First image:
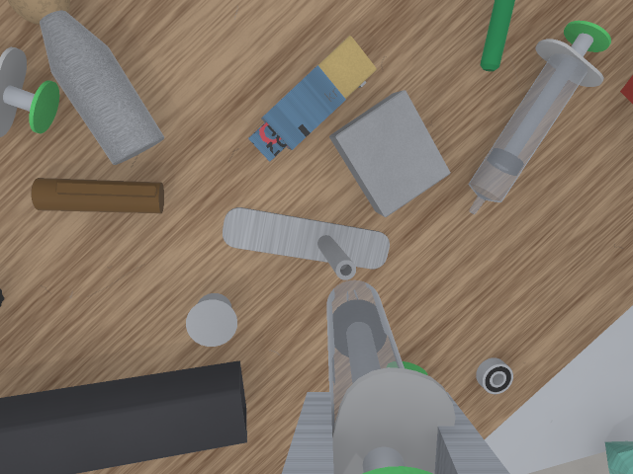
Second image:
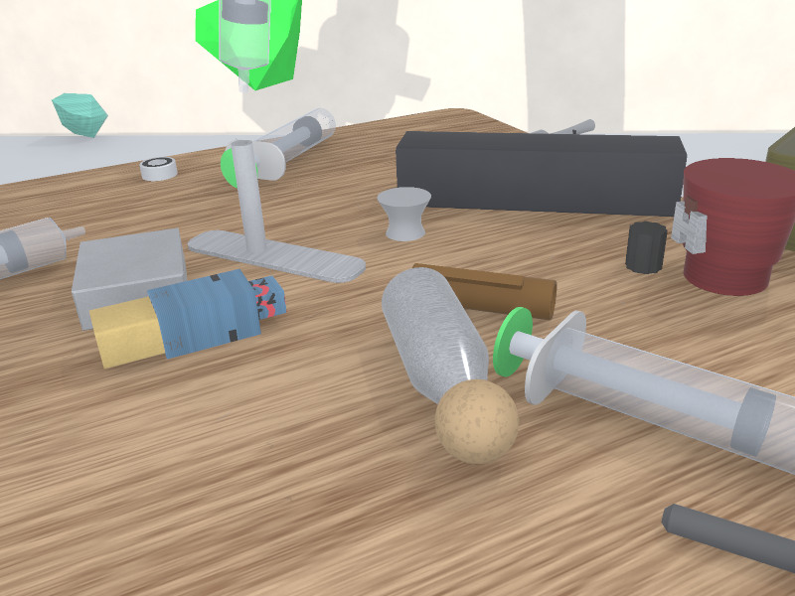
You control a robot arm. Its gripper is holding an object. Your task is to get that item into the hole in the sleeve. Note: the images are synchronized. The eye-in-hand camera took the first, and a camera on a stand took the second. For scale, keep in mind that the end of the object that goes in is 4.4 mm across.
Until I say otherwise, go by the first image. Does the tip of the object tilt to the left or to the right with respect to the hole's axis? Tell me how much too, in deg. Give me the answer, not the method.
10 degrees right
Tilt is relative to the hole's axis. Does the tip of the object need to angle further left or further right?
Further left
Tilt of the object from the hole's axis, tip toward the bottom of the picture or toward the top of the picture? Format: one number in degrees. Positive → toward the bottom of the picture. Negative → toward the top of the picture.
-1
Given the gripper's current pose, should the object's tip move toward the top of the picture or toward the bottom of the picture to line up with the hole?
up
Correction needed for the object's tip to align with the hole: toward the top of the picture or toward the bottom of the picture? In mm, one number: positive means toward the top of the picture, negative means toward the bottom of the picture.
3
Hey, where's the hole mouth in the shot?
(346, 270)
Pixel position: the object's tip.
(351, 293)
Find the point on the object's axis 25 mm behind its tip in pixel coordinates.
(356, 321)
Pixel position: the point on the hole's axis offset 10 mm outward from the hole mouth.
(351, 277)
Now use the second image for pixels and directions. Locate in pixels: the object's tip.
(243, 91)
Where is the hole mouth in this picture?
(241, 143)
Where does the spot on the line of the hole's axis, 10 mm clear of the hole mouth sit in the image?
(238, 118)
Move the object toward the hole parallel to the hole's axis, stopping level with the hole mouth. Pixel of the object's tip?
(250, 141)
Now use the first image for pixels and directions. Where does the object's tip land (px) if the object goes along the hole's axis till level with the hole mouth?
(340, 276)
